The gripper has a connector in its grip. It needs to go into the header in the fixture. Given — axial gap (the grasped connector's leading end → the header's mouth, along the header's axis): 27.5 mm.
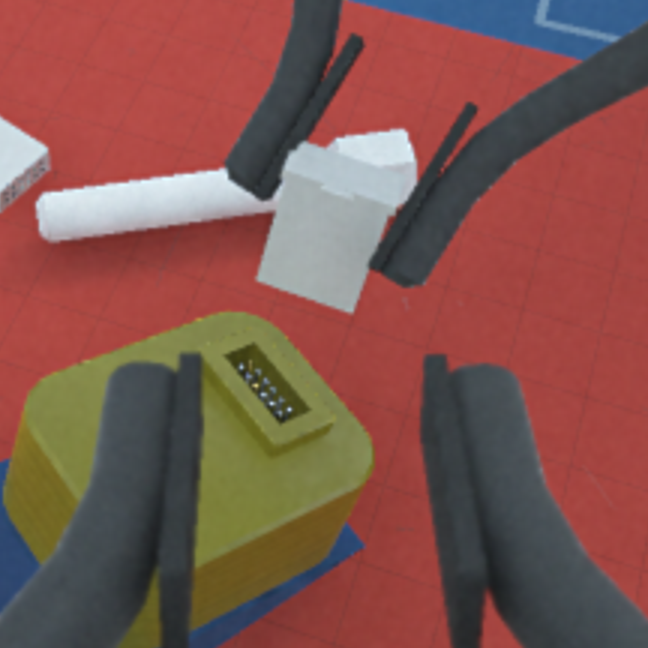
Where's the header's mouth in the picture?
(267, 382)
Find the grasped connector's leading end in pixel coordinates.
(308, 283)
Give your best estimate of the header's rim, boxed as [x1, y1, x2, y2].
[223, 342, 311, 424]
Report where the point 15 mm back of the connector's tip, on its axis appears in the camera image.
(327, 227)
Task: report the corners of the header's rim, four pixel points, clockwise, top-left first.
(223, 354), (254, 342), (311, 410), (280, 424)
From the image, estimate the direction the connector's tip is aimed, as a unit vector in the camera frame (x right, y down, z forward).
[-0.17, 0.69, 0.70]
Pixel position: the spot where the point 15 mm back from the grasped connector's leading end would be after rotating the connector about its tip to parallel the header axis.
(333, 223)
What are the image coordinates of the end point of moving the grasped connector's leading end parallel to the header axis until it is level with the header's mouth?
(267, 382)
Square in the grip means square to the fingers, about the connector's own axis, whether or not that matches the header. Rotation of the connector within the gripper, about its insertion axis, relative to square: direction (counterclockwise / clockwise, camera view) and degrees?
counterclockwise, 11°
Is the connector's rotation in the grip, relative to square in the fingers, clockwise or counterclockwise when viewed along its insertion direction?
Counterclockwise
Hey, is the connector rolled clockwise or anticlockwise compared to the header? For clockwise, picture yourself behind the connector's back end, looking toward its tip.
anticlockwise
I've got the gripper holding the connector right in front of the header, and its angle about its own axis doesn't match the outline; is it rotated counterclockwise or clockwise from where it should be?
It's rotated 38° counterclockwise from where it should be.
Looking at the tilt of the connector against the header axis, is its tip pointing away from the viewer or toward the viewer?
away
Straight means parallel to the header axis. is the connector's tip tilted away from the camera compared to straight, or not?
yes
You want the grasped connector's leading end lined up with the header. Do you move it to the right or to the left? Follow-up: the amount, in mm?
0.0 mm
